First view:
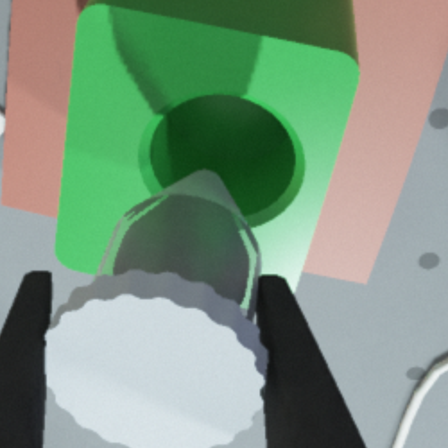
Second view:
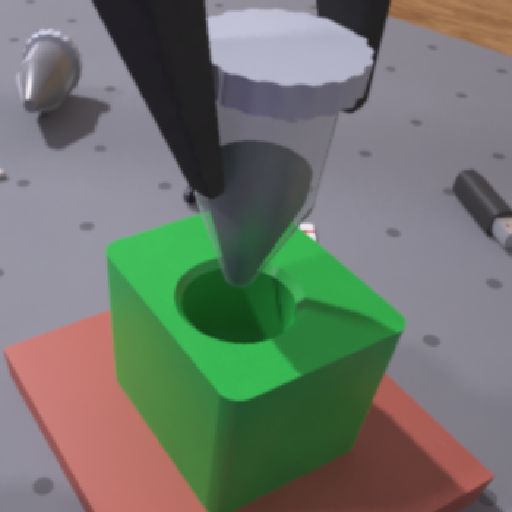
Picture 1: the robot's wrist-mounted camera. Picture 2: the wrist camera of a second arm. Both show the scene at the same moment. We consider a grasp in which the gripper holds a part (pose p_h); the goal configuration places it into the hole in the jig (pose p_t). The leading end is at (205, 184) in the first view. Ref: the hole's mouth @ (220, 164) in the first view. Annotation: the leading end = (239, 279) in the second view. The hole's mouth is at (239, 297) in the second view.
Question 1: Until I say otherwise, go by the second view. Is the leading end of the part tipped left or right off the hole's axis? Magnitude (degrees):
left, 2°

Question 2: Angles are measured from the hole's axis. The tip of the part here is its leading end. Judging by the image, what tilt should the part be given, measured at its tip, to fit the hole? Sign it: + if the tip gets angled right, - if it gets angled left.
2°

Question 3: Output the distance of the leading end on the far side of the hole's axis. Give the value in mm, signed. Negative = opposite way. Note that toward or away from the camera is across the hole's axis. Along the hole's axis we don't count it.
4.5

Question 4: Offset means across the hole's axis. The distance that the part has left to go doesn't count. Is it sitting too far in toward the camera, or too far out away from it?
Too far out away from it
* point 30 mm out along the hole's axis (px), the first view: (201, 260)
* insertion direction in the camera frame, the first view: [0.23, -0.47, 0.85]
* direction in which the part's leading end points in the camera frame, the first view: [0.25, -0.44, 0.86]
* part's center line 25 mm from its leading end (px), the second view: (254, 191)
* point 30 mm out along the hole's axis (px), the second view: (254, 189)
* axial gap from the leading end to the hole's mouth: 2.1 mm
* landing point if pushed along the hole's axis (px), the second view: (238, 285)
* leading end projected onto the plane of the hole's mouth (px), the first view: (206, 178)

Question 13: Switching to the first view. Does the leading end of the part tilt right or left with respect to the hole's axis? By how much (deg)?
right, 1°
